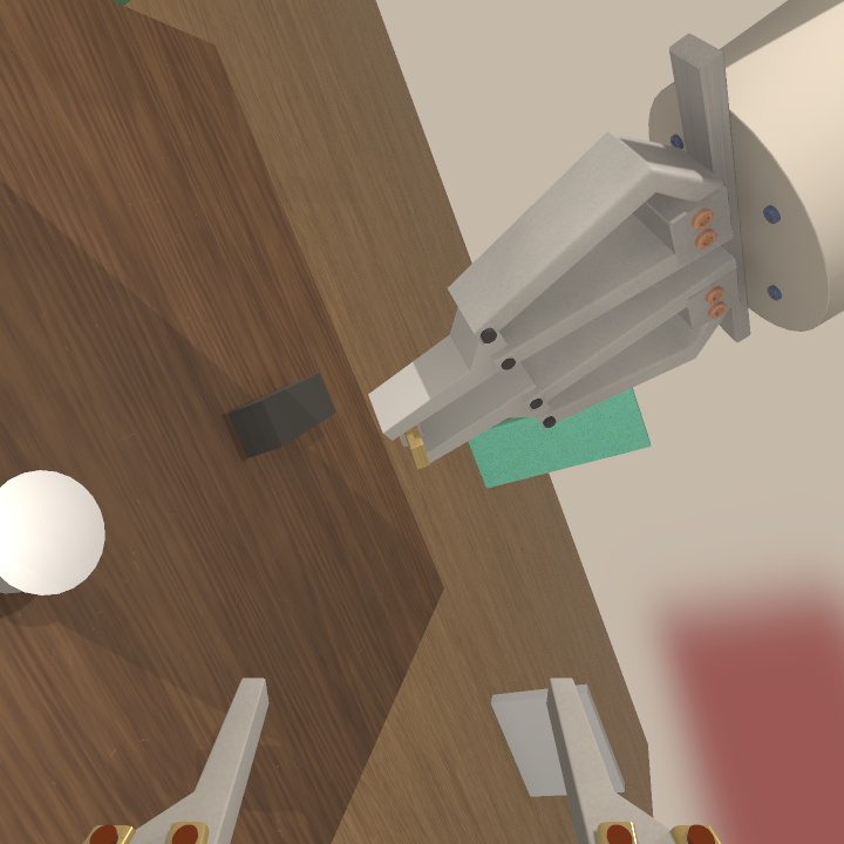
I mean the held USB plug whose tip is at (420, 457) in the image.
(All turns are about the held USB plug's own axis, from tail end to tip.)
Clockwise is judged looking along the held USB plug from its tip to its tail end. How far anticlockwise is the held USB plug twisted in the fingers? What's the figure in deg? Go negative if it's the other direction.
-19.8

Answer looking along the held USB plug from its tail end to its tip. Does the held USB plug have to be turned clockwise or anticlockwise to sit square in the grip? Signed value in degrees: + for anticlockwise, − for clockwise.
-19.8

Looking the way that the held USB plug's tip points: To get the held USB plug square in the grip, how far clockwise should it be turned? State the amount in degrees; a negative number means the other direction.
+19.8
